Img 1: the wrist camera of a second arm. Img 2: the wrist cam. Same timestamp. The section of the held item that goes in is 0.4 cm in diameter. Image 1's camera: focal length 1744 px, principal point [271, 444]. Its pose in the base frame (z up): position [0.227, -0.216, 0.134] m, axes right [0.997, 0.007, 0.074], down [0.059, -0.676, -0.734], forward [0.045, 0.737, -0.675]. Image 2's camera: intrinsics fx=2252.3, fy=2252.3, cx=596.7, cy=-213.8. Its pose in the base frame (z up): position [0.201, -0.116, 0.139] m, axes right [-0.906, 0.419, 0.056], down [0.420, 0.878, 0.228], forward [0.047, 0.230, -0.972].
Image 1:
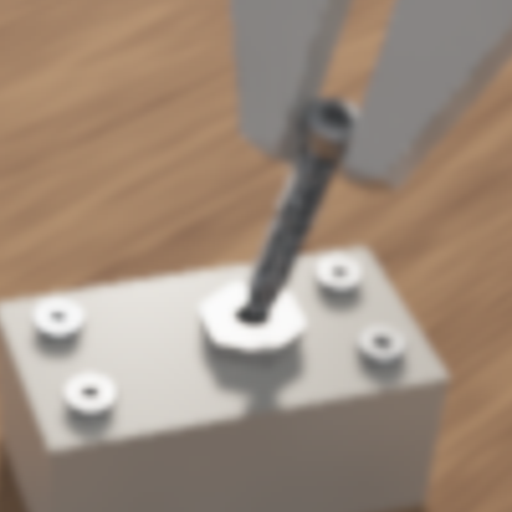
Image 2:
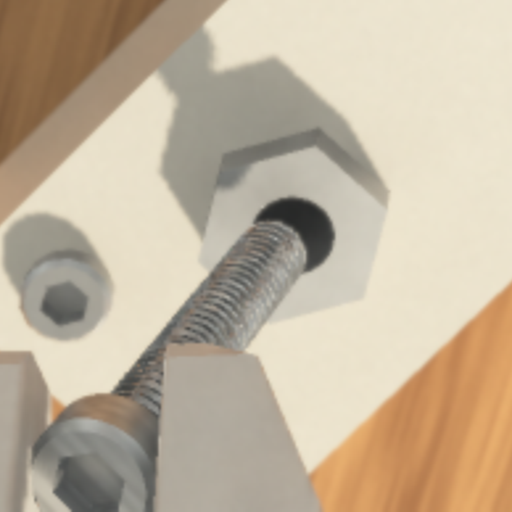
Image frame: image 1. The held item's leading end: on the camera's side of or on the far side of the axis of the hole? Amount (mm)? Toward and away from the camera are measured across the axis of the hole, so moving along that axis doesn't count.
camera's side, 0.6 mm
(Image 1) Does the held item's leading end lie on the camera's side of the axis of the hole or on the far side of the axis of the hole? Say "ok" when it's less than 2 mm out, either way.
ok
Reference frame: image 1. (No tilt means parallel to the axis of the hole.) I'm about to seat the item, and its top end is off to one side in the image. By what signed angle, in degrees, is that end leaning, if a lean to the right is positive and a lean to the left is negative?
13.0°
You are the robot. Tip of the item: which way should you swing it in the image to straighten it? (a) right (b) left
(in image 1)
a
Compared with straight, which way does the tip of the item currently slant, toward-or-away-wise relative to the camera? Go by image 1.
Away from the camera
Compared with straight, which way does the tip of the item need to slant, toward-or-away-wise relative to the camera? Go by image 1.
Toward the camera
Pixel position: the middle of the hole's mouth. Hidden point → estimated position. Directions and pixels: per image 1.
[252, 316]
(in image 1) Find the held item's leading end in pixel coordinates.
[260, 299]
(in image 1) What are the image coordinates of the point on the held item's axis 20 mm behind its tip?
[321, 155]
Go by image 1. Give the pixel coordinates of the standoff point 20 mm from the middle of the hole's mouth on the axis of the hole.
[266, 153]
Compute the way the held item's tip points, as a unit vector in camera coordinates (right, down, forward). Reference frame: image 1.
[-0.29, 0.63, 0.72]
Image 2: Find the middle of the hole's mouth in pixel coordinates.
[292, 236]
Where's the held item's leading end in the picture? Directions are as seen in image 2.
[273, 252]
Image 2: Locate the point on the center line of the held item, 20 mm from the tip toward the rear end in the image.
[131, 432]
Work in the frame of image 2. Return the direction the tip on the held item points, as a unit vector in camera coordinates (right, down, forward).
[0.19, -0.22, 0.96]
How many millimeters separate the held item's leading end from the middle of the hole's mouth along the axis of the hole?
2.7 mm
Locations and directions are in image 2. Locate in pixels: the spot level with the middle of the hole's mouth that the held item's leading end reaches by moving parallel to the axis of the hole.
[277, 232]
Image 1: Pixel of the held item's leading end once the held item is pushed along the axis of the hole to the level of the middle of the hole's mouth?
[258, 319]
